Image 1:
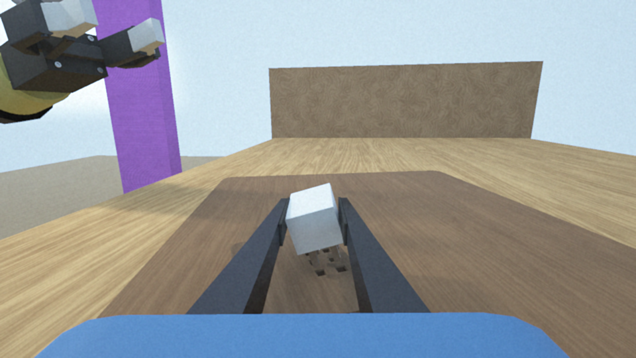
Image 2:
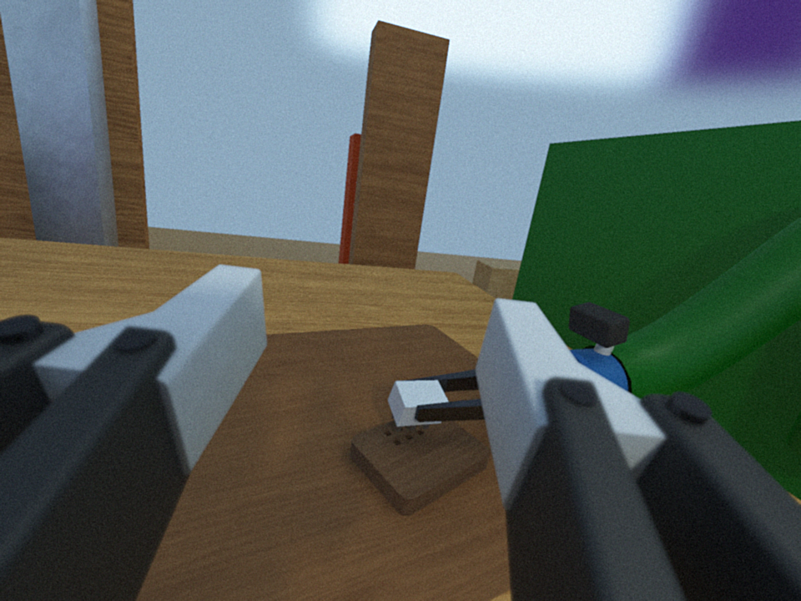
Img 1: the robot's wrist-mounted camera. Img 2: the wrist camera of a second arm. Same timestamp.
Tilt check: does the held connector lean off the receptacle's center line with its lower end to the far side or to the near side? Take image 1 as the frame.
far side
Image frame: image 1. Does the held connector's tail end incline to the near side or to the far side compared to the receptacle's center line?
near side
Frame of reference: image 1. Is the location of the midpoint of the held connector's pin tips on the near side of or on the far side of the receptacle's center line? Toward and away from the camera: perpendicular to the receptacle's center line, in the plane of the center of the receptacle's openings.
near side
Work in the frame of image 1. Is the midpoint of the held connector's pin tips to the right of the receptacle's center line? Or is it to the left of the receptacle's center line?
right
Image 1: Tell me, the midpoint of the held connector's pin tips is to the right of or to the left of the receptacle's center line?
right
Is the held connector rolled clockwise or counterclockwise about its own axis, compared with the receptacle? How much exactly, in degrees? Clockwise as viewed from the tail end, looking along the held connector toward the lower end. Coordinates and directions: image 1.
clockwise, 18.4°
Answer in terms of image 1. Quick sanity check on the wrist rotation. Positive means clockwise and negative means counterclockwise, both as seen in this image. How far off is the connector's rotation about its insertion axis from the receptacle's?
18.4°
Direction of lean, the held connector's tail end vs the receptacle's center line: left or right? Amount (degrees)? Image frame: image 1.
left, 15.8°
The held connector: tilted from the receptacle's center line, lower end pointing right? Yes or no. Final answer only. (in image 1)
yes
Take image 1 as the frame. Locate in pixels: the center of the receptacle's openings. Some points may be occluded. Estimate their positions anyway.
(324, 260)
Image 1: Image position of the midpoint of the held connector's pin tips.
(326, 250)
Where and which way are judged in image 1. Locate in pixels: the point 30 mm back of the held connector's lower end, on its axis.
(311, 205)
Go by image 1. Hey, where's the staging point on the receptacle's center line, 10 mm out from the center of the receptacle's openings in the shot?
(324, 245)
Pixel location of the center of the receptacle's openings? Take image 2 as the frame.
(404, 432)
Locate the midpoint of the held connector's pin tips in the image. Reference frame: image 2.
(409, 422)
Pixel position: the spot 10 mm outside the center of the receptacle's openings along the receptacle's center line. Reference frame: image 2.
(406, 421)
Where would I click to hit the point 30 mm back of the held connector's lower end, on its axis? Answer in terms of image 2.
(421, 396)
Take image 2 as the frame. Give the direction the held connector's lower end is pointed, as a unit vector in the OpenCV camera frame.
[-0.29, 0.81, 0.50]
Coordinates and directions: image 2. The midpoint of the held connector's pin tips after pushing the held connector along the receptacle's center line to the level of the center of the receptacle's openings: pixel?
(407, 430)
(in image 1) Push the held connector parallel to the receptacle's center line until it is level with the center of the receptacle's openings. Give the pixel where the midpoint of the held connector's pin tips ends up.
(326, 263)
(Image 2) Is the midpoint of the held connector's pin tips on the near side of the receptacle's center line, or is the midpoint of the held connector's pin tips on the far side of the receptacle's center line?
far side
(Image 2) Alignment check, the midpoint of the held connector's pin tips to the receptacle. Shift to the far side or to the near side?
near side
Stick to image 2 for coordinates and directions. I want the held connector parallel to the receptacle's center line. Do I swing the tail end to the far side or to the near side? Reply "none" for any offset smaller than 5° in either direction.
far side
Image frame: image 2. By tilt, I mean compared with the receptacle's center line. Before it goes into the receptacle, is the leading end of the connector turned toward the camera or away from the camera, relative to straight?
away
